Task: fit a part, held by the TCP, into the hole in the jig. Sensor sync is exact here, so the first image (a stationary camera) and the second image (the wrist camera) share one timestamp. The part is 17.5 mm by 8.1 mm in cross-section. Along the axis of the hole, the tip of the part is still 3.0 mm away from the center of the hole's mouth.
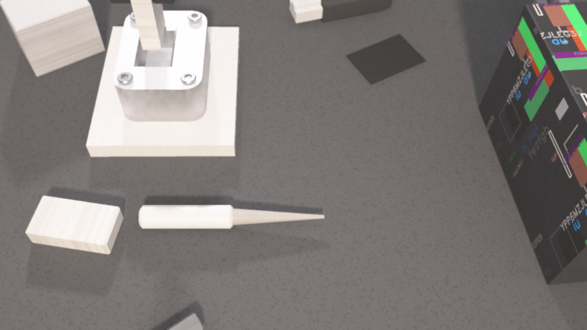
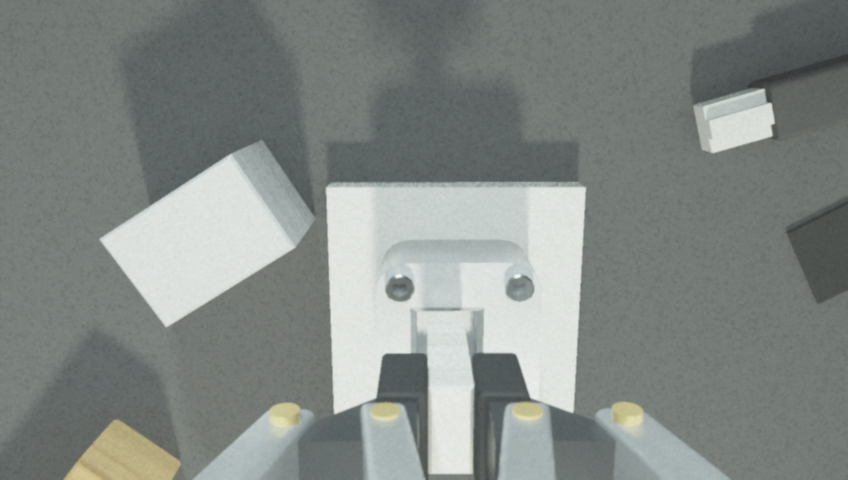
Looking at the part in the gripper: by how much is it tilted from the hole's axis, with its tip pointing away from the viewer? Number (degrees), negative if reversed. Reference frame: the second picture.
0
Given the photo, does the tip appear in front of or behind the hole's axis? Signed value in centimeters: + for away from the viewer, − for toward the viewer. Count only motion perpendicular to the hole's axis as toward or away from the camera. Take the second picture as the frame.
-0.2
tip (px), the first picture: (154, 37)
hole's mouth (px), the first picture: (156, 45)
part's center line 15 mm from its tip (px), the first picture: (148, 10)
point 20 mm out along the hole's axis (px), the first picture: (148, 10)
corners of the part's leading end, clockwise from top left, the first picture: (149, 24), (164, 24), (160, 49), (144, 49)
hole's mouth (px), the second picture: (446, 361)
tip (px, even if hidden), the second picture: (445, 356)
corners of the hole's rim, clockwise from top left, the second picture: (416, 313), (478, 313), (476, 407), (416, 407)
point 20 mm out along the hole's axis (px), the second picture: (449, 402)
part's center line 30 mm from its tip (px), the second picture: (450, 423)
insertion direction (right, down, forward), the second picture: [0.00, -0.24, 0.97]
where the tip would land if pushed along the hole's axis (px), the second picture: (444, 351)
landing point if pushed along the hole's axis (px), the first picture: (155, 42)
